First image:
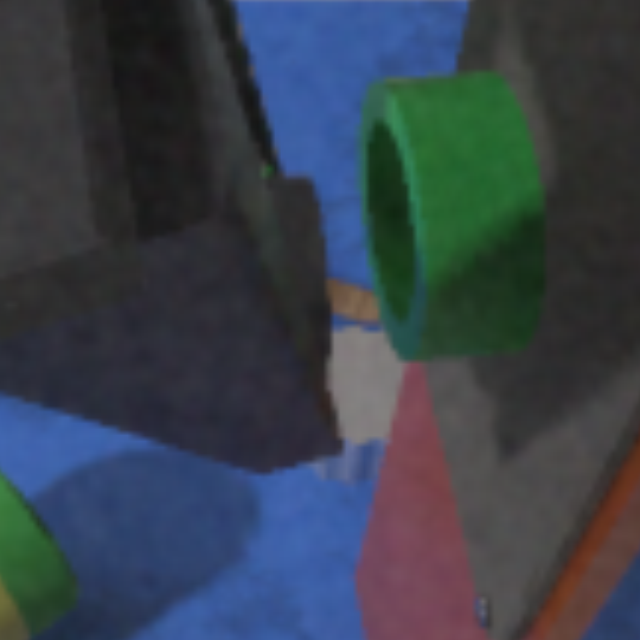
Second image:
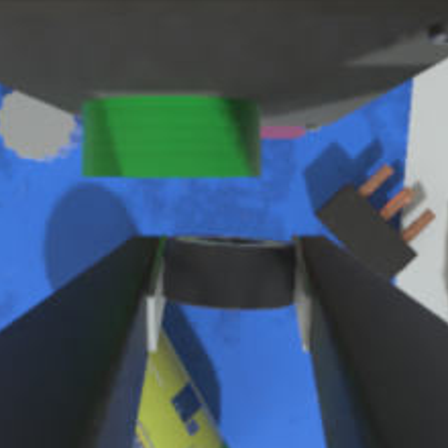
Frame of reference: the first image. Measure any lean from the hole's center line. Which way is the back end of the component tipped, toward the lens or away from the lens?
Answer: Away from the lens

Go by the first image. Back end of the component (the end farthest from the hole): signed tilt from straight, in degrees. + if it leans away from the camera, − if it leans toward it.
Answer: 2°

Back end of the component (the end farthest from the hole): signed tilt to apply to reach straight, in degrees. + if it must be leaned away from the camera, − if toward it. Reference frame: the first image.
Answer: -2°

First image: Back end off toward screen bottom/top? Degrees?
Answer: Toward screen top, 3°

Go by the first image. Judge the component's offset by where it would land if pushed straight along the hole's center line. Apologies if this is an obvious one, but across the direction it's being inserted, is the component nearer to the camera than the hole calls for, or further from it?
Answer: nearer

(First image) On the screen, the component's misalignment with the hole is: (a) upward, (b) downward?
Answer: (b) downward

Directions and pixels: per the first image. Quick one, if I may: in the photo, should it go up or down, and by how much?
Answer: Up, 5.6 mm

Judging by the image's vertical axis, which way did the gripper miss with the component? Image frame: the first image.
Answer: Down
